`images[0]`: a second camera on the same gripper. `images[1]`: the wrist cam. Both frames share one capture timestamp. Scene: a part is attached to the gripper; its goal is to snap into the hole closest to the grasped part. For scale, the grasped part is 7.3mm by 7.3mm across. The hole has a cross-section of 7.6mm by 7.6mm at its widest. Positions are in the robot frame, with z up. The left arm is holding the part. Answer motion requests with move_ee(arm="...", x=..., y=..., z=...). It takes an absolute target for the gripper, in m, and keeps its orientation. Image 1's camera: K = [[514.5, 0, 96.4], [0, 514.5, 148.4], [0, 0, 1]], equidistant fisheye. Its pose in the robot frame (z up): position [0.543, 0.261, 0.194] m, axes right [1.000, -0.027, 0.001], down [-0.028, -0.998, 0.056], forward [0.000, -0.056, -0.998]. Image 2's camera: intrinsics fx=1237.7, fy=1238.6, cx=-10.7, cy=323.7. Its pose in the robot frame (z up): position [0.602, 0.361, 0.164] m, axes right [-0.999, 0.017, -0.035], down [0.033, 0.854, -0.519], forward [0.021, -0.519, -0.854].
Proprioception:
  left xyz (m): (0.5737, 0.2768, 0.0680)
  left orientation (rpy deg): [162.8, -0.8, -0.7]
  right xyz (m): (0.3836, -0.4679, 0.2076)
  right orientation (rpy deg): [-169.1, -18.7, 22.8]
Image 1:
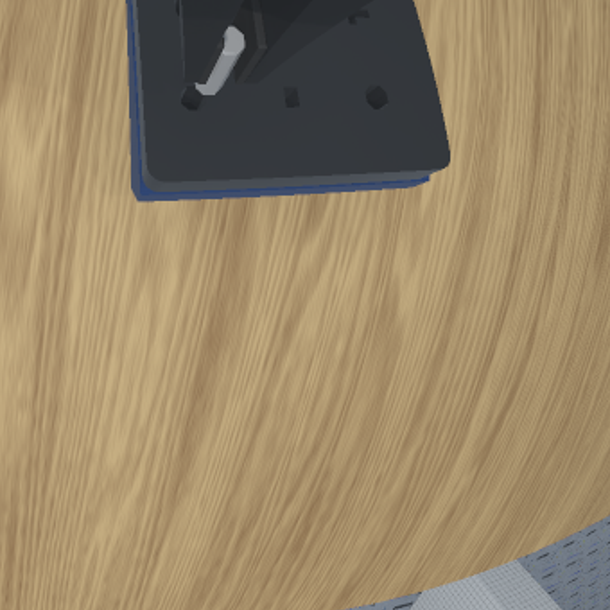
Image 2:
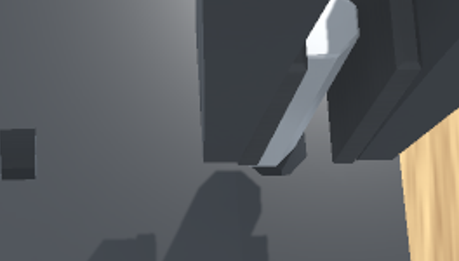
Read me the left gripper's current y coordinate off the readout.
0.2768
